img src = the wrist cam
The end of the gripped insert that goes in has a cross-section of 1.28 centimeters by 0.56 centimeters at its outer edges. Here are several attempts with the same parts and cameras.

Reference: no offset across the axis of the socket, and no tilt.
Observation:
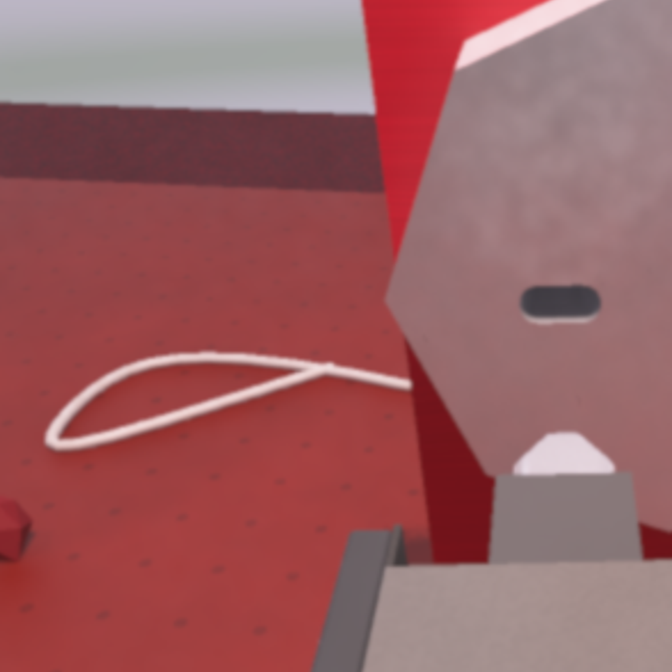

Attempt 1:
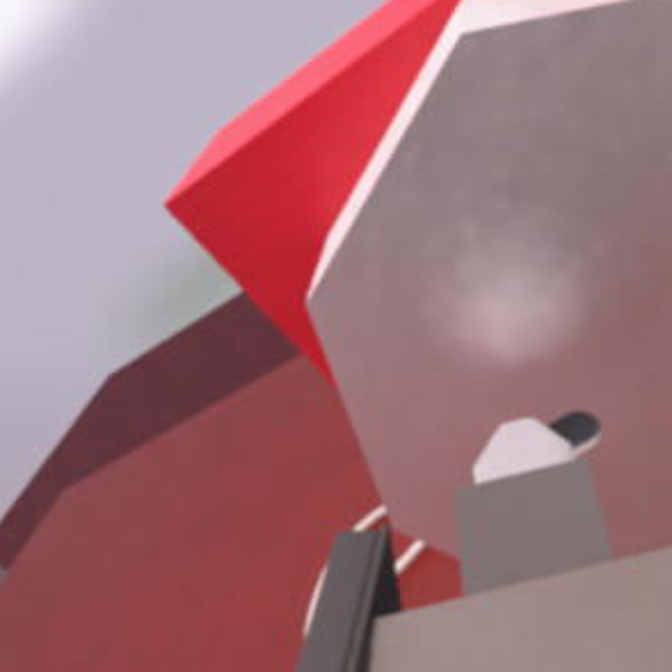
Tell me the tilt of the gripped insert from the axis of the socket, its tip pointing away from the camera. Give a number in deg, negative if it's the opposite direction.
-3.0

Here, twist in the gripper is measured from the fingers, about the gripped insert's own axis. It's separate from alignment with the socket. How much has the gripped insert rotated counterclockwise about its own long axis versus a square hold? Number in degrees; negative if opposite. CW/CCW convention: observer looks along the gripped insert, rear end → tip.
10.3

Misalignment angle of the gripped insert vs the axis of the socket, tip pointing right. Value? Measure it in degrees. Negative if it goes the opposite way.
-4.2

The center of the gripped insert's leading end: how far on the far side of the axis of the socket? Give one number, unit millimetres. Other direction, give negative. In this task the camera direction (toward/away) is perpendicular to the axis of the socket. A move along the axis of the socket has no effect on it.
-10.5

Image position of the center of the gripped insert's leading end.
(518, 427)

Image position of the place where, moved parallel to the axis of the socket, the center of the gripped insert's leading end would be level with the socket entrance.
(516, 384)

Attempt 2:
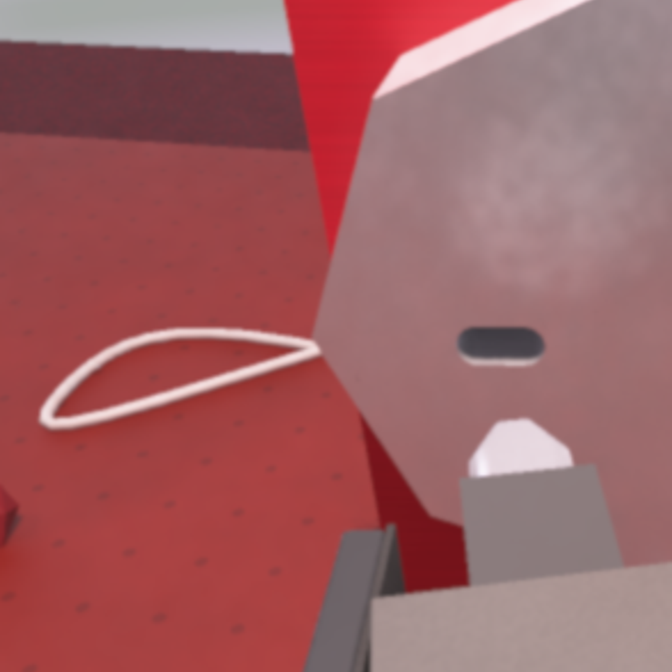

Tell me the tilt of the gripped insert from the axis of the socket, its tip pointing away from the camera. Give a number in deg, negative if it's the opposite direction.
-0.1

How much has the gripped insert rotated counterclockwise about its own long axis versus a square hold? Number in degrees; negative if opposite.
0.0

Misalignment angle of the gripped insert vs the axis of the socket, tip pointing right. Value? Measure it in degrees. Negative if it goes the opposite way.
-10.8

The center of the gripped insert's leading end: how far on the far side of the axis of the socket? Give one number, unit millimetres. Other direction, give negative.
-4.8

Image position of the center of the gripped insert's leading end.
(513, 427)

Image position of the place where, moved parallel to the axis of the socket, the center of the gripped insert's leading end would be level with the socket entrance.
(527, 323)

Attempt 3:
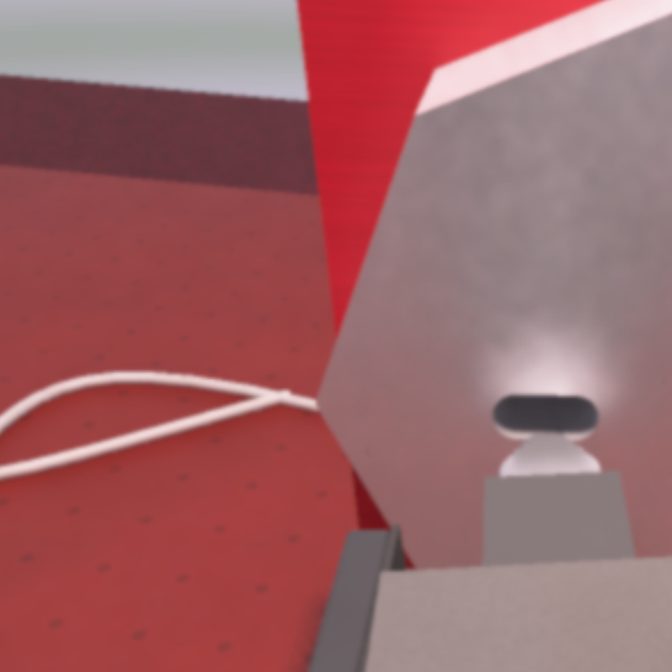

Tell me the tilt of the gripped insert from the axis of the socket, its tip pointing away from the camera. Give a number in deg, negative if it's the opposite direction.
0.1

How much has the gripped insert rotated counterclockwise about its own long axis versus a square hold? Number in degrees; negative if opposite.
0.0

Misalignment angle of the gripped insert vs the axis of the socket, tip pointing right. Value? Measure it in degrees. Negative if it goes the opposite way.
-2.6

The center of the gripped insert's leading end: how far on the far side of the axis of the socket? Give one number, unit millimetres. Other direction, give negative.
3.6

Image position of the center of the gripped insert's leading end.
(547, 441)

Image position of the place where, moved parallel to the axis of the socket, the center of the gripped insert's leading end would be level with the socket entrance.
(547, 440)

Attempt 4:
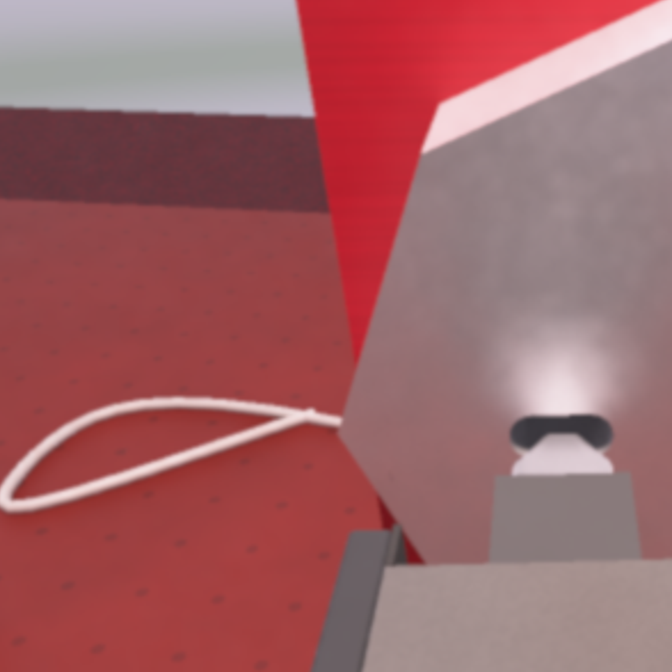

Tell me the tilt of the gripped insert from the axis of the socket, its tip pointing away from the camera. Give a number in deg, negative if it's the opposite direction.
0.1

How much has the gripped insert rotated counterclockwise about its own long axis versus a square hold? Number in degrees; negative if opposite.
0.0

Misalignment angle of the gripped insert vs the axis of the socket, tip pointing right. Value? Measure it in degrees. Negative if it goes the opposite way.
-0.1

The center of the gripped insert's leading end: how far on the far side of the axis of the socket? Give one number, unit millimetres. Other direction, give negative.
0.0

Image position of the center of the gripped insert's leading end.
(561, 441)

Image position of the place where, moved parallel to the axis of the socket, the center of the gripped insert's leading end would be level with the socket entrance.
(561, 436)

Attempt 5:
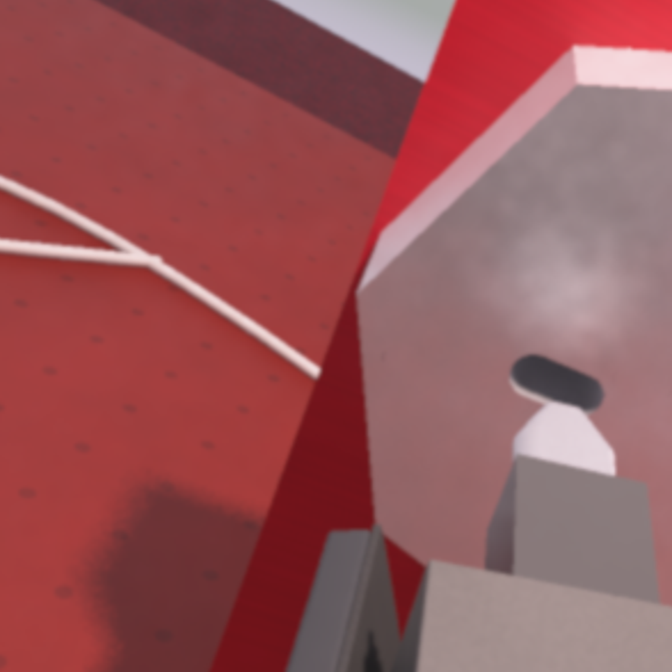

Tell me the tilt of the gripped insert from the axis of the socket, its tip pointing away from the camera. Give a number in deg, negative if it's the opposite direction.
-9.5

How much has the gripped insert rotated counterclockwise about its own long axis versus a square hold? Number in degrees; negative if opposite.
-19.0

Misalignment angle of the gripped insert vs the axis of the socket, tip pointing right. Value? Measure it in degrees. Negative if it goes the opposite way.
0.0

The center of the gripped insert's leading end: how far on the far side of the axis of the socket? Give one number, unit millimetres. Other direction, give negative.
-2.6

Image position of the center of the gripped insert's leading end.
(563, 411)

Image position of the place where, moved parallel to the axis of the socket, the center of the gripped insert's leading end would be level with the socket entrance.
(562, 369)

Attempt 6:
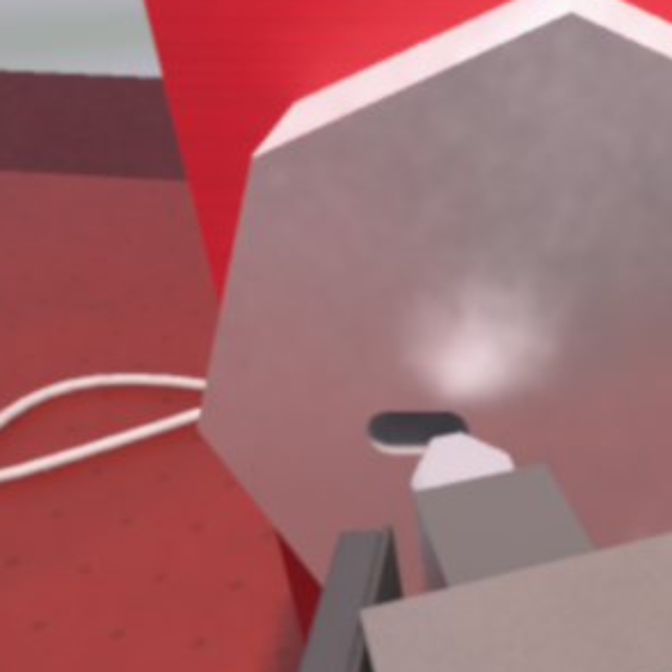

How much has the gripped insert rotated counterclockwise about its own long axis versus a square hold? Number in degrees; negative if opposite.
-0.1

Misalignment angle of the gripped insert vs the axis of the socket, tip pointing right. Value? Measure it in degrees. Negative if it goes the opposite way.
-18.3

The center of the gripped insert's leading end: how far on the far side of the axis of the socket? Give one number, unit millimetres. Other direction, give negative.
-3.3

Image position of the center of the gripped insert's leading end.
(447, 442)

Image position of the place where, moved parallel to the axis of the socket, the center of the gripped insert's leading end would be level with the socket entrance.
(451, 418)

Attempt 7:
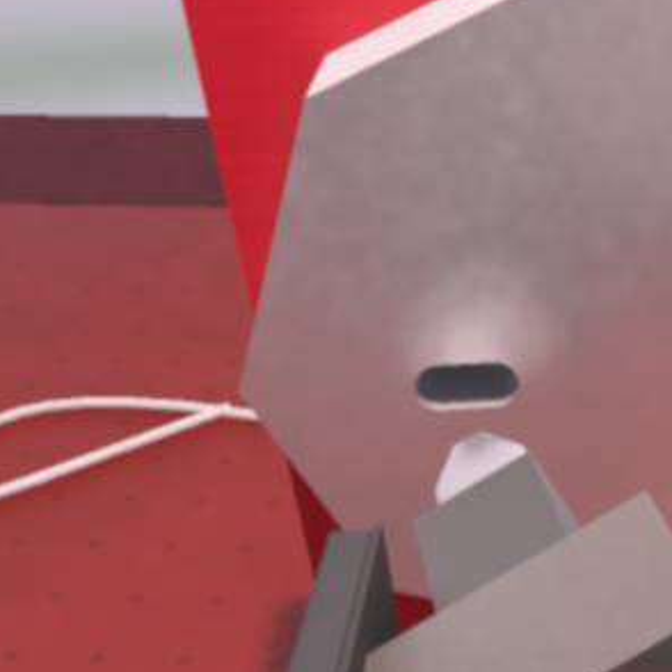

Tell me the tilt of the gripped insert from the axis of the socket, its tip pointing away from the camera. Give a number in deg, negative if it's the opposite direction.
0.1

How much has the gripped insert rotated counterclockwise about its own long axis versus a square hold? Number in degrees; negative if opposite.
26.1

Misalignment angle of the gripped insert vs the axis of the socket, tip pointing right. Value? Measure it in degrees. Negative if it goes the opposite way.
-9.9

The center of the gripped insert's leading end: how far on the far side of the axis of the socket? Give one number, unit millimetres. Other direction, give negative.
4.8

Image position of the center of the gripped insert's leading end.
(470, 444)

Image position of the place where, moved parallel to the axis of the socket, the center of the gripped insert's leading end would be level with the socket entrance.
(469, 416)
